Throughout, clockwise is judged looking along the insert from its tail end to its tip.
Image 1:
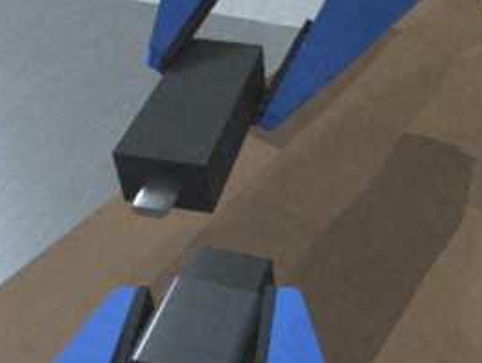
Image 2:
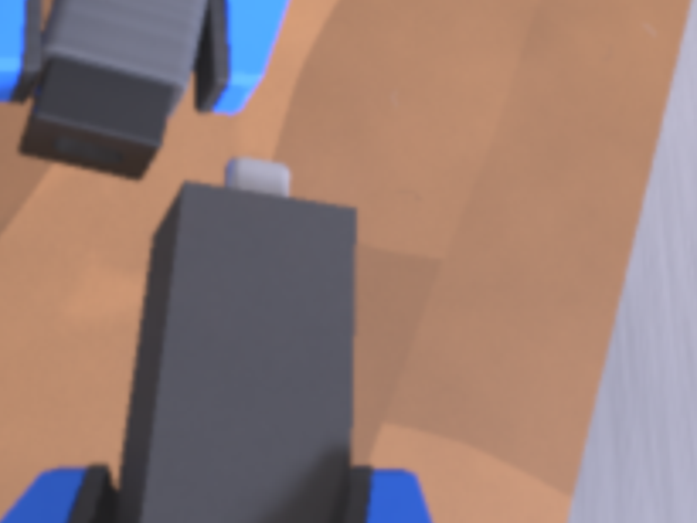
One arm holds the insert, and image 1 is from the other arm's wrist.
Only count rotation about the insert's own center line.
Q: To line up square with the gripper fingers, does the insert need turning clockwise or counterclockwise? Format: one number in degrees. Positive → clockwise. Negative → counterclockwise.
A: -26.2
